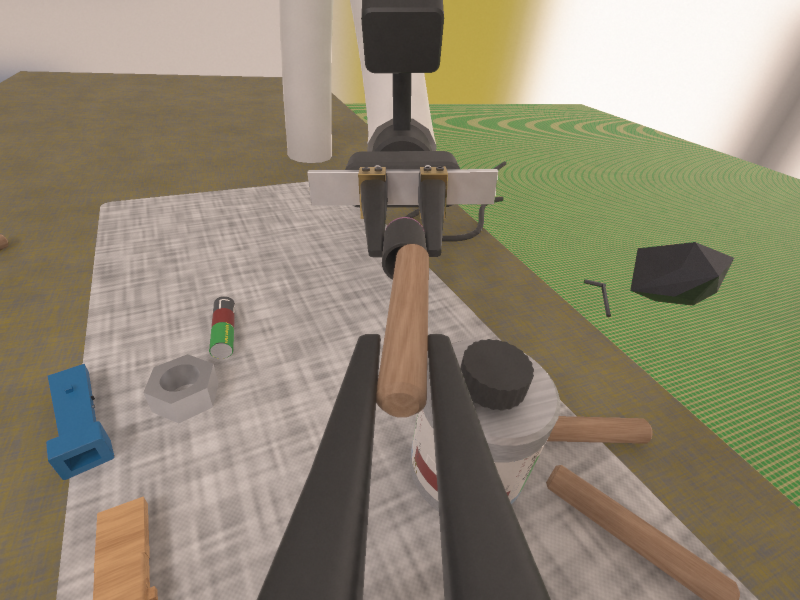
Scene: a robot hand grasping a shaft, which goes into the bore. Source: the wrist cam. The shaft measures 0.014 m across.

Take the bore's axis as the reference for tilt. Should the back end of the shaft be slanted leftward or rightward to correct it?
It should be slanted rightward.
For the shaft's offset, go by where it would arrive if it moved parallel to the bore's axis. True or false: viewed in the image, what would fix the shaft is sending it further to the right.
False
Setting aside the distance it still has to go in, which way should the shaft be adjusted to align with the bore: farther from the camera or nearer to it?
Farther
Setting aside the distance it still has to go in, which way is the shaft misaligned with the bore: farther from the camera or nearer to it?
Nearer
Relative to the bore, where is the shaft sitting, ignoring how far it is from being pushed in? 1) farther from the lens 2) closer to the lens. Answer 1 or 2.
2
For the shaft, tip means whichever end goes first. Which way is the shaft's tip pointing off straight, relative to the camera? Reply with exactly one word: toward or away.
toward
